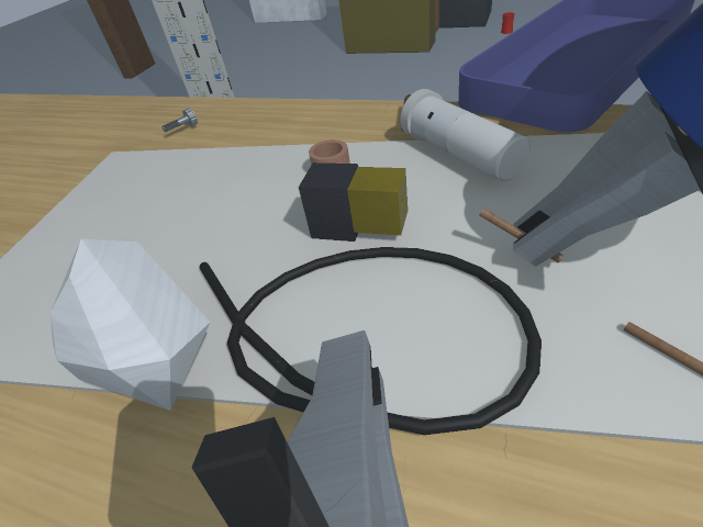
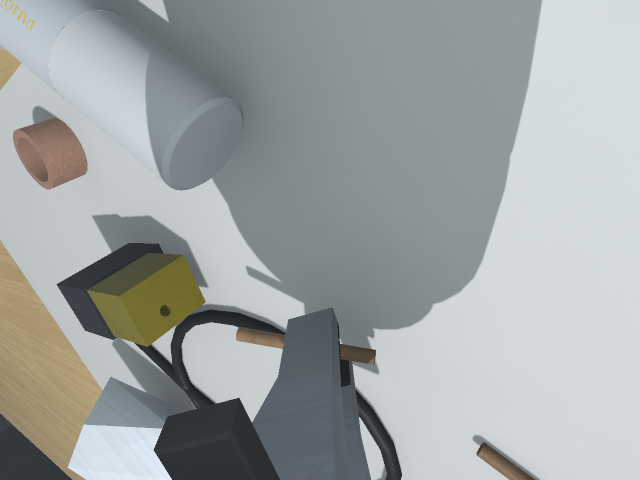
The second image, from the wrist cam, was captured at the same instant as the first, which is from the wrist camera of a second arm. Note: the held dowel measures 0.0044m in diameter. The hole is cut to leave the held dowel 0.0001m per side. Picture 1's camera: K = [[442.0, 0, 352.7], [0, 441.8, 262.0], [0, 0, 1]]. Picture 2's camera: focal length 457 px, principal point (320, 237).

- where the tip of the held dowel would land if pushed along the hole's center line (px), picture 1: (400, 207)
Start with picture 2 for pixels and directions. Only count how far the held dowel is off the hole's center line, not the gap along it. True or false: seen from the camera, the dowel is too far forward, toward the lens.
False
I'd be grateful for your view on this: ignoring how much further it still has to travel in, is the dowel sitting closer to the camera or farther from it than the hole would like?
farther
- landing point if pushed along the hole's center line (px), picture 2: (170, 318)
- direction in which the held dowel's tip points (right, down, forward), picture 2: [-0.97, -0.11, 0.23]
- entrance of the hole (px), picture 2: (165, 310)
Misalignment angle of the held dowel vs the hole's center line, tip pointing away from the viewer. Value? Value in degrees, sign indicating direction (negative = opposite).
-28
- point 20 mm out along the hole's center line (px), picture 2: (197, 317)
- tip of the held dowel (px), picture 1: (481, 211)
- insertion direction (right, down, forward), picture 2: [-0.76, -0.01, 0.65]
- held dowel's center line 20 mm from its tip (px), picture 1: (517, 233)
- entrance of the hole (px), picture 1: (401, 203)
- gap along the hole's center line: 39.9 mm
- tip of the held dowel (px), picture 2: (238, 333)
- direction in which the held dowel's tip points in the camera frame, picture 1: [-0.81, -0.55, 0.21]
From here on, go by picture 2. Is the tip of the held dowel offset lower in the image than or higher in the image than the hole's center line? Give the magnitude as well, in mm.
2.4 mm lower
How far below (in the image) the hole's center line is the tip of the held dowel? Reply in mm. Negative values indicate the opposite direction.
2.4
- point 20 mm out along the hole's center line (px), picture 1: (440, 205)
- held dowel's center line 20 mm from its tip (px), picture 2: (299, 344)
